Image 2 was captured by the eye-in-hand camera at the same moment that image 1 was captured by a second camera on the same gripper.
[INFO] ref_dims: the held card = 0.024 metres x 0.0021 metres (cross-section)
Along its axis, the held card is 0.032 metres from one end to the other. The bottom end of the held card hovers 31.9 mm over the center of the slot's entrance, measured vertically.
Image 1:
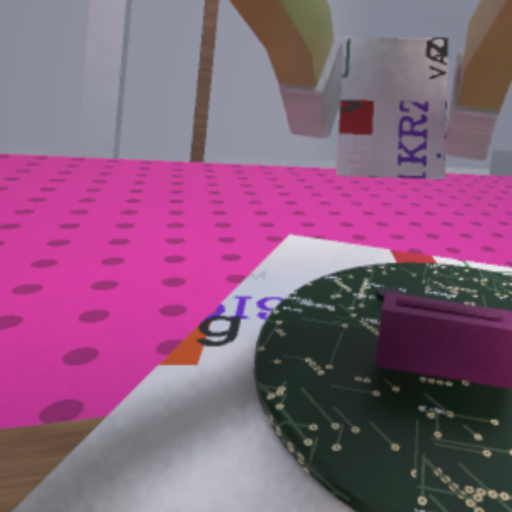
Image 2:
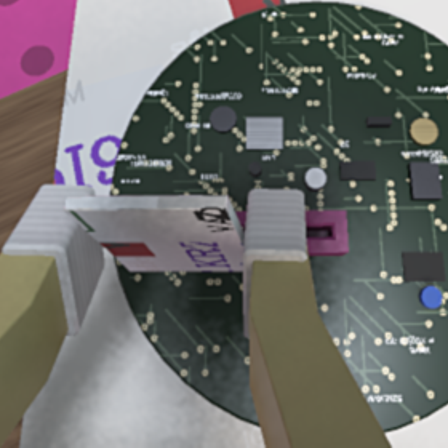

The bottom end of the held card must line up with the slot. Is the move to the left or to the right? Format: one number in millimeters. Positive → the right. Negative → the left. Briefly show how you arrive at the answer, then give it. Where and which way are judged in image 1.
Bottom at (390, 177), slot at (449, 310)
Gap along the axis ≈ 31.9 mm
Pushed straight in, it lands at (373, 316)
Its miss has a component of 74.6 px to the left
Scale that way ≈ 4.31 px/mm
Offset = 74.6 / 4.31 = 17.3 mm
Final answer: 17.3
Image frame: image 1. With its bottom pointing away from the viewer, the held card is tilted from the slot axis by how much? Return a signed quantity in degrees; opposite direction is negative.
-13
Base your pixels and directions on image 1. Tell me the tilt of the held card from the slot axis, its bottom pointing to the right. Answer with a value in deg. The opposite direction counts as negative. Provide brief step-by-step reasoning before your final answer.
Bottom at (390, 177)
30 mm back along its center line: (395, 46)
If it were straight, that would be at (407, 41)
The difference has a component of 13.4 px to the left
At about 4.46 px/mm, that's 13.4 / 4.46 = 3.0 mm
Its rear end leans asin(3.0 / 30) = 6° that way, so its bottom points to the right
Final answer: 6
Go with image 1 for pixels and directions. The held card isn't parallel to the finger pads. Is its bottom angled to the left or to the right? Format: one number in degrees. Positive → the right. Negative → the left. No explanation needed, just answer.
6
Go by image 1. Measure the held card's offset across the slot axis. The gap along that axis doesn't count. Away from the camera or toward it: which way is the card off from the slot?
toward
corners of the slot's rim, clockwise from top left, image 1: (399, 300), (499, 315), (501, 321), (398, 304)
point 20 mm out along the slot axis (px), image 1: (460, 229)
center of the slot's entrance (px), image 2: (282, 231)
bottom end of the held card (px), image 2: (192, 265)
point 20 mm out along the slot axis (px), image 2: (283, 222)
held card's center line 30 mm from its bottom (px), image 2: (148, 207)
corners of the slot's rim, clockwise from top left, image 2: (232, 226), (332, 225), (332, 236), (232, 238)
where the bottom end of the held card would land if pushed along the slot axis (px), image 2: (210, 272)
